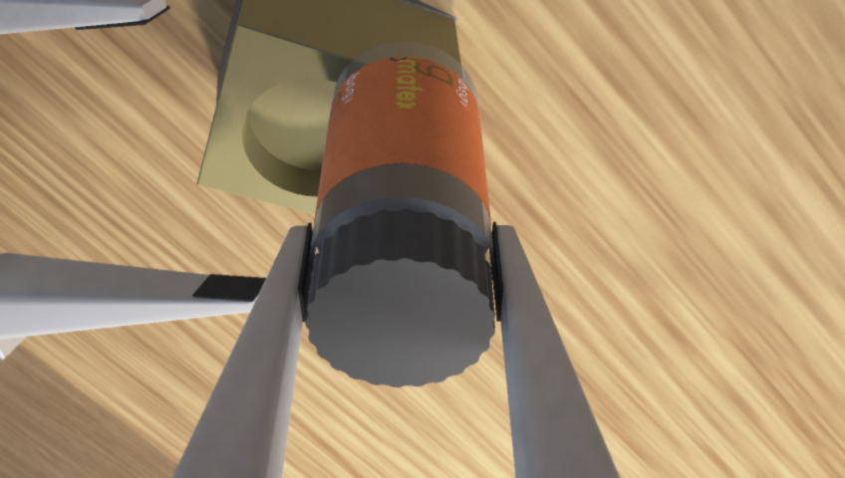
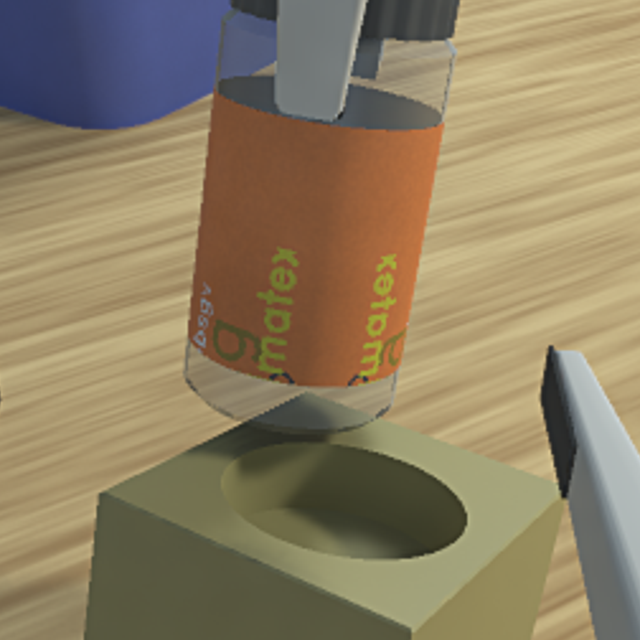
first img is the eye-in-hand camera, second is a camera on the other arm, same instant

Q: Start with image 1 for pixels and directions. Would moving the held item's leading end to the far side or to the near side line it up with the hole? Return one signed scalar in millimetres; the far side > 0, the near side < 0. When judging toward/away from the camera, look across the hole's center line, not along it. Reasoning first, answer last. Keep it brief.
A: Image 1: leading end at [405, 102], hole at [314, 141]
Image 2: leading end at [287, 392], hole at [344, 496]
Let g be the gap along the axis, d the offset away from image 1's camera, and s the offset to the right in image 1
s ≈ 21.2 mm
In image 1 it looks -11.1 mm out along the axis: 0.58 g + 0.81 d - 0.07 s = -11.1
In image 2 it looks 14.3 mm out along the axis: 0.9 g - 0.07 d + 0.43 s = 14.3
Solving: g = 4.6 mm, d = -15.2 mm
Answer: +15.2
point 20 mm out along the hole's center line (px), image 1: [309, 191]
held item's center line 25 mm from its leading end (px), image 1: [404, 167]
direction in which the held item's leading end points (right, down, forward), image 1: [0.00, -0.66, 0.75]
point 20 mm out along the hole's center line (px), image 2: [368, 365]
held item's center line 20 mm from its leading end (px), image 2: [304, 272]
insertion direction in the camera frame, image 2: [-0.15, 0.92, 0.36]
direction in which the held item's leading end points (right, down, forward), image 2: [-0.14, 0.91, 0.39]
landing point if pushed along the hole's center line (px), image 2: [283, 419]
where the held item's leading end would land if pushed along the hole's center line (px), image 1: [405, 92]
